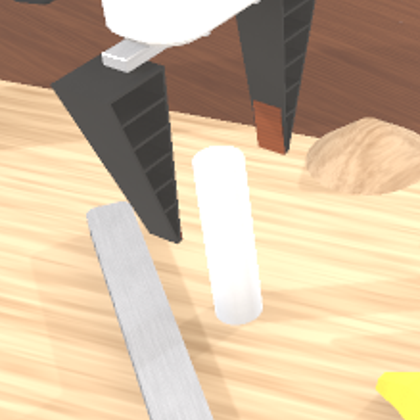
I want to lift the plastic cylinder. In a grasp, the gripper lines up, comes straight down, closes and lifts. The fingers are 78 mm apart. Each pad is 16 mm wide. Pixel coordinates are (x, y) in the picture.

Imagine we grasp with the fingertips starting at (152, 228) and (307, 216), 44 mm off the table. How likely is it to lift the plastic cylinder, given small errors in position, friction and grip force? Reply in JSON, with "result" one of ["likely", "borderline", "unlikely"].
{"result": "borderline"}
